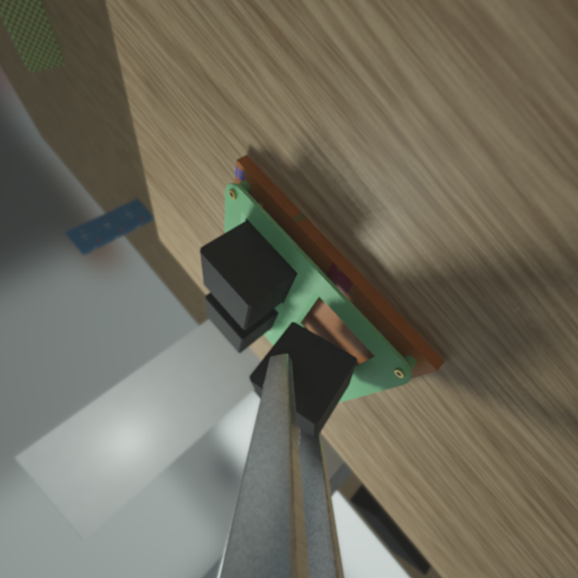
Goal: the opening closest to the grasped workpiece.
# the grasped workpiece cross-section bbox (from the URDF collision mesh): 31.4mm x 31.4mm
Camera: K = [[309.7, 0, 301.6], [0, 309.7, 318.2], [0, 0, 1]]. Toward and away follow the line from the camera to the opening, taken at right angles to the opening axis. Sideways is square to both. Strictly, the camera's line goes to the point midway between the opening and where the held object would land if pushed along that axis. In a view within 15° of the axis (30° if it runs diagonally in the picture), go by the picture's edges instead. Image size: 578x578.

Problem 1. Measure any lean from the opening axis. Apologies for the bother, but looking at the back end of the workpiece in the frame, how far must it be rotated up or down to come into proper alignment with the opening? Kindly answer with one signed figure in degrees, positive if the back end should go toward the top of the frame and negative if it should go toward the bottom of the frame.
+11.4°

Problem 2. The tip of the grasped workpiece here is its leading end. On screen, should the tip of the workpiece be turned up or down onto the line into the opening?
down

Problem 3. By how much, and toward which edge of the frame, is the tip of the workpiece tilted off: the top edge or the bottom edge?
11.4° toward the top edge

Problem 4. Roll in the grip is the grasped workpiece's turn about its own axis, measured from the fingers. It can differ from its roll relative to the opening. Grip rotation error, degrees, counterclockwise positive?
-20.6°

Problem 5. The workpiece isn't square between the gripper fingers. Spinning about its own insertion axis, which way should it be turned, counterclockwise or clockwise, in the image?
counterclockwise

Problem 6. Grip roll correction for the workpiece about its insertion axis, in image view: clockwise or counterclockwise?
counterclockwise

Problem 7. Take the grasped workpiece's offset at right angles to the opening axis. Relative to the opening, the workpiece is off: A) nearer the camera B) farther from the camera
B

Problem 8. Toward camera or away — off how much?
3.0 mm away from the camera.

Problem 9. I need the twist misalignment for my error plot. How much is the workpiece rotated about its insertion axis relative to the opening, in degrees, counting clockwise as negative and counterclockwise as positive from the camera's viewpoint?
18.1°

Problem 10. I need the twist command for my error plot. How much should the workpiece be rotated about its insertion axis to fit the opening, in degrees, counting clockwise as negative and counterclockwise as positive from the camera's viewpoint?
-18.1°

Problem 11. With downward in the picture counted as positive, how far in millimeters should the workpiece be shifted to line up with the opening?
-2.4 mm

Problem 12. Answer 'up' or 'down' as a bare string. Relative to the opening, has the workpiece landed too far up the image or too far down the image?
down

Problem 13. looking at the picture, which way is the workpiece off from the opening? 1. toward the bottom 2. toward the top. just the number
1
